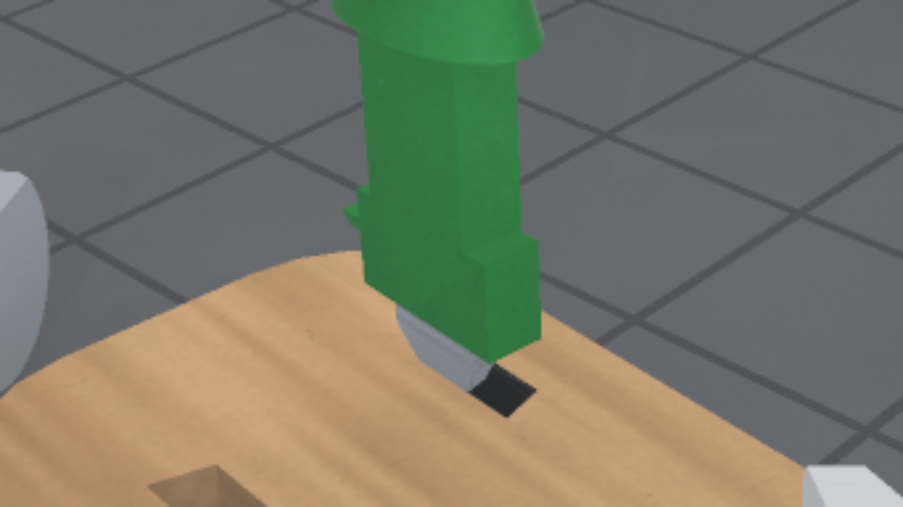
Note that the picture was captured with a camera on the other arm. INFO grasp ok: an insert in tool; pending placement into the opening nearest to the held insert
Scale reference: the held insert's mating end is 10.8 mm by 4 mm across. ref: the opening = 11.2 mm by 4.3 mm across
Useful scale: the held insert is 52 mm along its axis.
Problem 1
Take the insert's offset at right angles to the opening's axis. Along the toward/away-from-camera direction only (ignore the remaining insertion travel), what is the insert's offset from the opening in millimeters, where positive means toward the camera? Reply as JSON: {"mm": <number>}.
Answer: {"mm": 4.1}
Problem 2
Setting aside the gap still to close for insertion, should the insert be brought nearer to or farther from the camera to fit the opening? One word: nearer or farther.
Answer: farther
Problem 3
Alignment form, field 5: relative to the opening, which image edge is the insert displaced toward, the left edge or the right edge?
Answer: Left edge
